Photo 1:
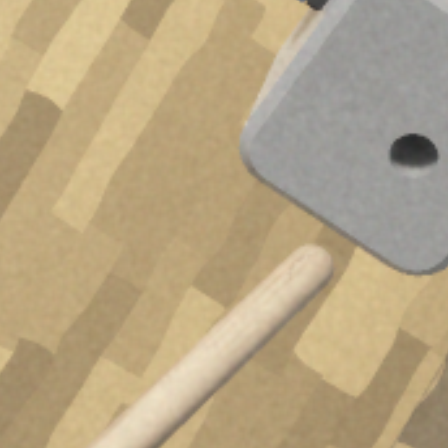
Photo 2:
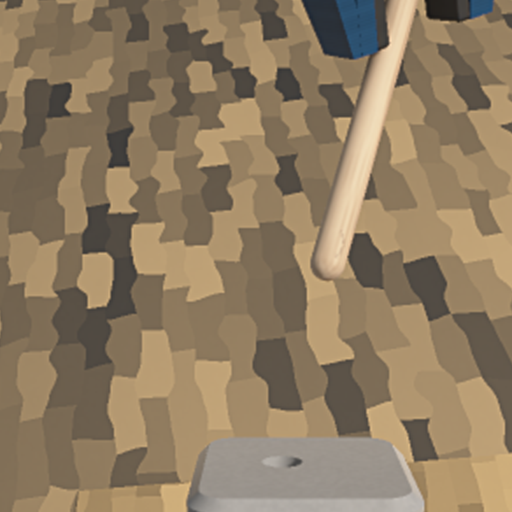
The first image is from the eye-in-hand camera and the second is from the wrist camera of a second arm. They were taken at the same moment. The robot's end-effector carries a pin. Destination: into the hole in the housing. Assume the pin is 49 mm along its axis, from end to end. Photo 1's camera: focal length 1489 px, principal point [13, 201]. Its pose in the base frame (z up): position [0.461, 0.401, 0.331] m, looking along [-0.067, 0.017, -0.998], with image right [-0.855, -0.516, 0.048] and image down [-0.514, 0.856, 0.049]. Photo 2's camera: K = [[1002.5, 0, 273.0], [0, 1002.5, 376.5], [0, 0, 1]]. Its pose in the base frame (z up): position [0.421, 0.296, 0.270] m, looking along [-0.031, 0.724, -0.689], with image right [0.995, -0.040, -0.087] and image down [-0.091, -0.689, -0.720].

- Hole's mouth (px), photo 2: [282, 461]

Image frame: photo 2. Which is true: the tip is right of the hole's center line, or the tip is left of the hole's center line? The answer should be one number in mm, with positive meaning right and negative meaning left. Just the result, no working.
4.9
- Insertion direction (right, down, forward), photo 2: [0.00, 0.98, 0.20]

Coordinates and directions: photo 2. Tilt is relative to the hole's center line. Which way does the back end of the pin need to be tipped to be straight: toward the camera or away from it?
The back end needs to be tipped toward the camera.

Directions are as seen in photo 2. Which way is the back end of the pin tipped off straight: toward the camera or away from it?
The back end is tipped away from the camera.

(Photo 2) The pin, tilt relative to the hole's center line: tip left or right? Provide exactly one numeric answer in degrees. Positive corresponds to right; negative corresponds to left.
-15
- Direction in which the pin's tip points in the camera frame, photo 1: [0.69, -0.55, 0.46]
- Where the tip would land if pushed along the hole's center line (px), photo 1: [353, 153]
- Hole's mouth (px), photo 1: [413, 155]
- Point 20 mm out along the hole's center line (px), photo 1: [394, 247]
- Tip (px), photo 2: [323, 278]

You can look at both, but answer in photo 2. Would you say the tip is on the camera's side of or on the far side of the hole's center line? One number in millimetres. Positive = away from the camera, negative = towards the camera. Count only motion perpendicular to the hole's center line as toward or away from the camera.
3.7
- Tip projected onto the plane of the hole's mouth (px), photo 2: [321, 453]
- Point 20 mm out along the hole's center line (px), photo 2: [282, 300]
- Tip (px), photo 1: [324, 255]
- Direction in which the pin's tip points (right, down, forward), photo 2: [-0.27, 0.92, -0.27]
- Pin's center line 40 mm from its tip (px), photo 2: [398, 10]
